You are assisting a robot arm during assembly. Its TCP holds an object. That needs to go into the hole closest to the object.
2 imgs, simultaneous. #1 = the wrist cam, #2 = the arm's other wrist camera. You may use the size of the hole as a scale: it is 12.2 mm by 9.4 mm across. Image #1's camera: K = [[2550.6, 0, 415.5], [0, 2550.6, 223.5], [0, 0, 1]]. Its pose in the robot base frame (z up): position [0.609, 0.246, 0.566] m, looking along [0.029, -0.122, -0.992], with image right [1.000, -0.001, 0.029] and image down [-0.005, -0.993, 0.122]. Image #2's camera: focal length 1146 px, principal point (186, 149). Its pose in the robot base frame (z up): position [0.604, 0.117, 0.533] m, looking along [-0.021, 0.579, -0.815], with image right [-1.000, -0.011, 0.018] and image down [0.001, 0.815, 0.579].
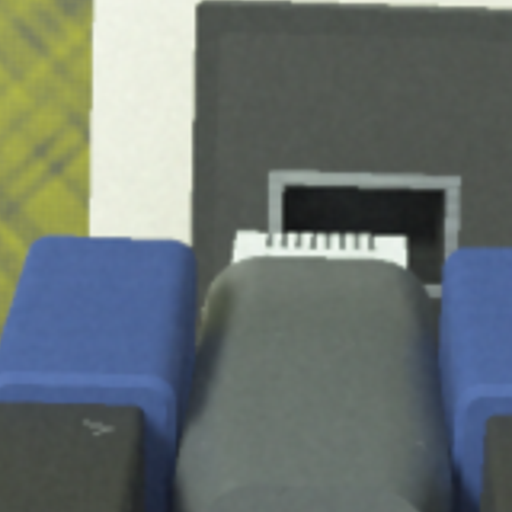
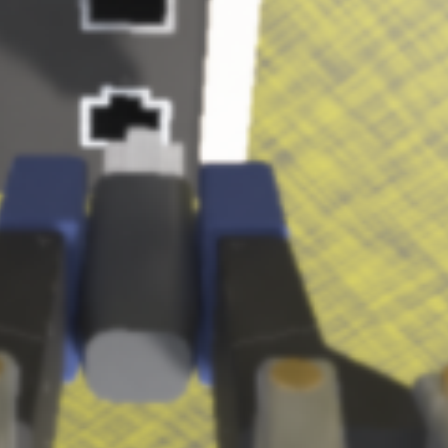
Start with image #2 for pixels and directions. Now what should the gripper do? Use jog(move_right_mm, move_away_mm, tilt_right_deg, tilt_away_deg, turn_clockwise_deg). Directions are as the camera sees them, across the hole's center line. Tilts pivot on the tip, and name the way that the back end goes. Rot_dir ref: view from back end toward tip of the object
jog(-3.1, 1.7, 0, 9, 0)
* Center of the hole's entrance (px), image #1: (363, 234)
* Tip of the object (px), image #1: (319, 279)
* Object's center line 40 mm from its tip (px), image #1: (313, 493)
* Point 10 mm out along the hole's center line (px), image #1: (364, 252)
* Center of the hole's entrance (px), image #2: (125, 123)
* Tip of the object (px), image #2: (143, 161)
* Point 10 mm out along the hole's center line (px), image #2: (123, 159)
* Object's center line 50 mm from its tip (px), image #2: (138, 358)
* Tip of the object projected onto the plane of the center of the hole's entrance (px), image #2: (144, 116)
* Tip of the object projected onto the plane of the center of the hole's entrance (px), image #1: (320, 255)
